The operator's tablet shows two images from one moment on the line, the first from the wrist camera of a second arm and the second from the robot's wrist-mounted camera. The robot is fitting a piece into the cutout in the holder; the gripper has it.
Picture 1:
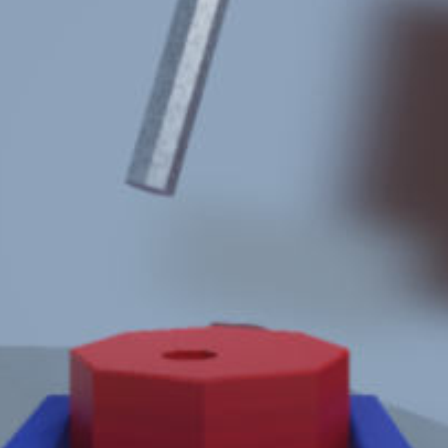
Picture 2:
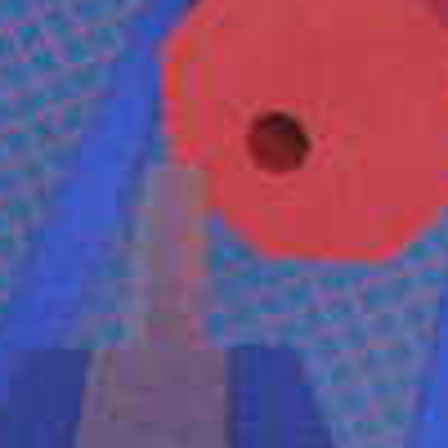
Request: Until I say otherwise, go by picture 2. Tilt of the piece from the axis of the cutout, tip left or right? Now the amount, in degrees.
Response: 17° left
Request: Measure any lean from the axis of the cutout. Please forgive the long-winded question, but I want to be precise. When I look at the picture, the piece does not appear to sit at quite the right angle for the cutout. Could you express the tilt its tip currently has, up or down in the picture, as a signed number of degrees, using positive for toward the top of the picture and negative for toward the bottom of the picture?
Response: -4°
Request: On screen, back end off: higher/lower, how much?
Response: Higher, 4°
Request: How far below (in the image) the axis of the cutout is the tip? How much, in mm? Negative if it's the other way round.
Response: -1.9
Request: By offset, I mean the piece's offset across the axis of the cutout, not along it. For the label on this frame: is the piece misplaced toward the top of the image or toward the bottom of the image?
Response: Top
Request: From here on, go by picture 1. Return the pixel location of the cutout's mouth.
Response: (189, 355)
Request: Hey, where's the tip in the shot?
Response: (149, 189)
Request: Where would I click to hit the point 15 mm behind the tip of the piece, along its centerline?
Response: (177, 91)
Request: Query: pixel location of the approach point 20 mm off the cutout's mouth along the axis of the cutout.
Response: (189, 216)
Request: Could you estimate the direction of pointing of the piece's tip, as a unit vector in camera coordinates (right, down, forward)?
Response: [-0.26, 0.95, -0.15]
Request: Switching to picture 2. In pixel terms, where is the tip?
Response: (174, 192)
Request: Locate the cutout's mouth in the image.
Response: (277, 143)
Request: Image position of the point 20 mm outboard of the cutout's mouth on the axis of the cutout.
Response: (231, 201)
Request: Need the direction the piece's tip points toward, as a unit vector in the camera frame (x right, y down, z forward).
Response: [0.01, -0.15, 0.99]
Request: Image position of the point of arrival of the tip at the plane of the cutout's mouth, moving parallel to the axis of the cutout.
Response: (234, 124)
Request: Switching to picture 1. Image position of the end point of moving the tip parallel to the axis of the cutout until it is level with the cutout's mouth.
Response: (149, 354)
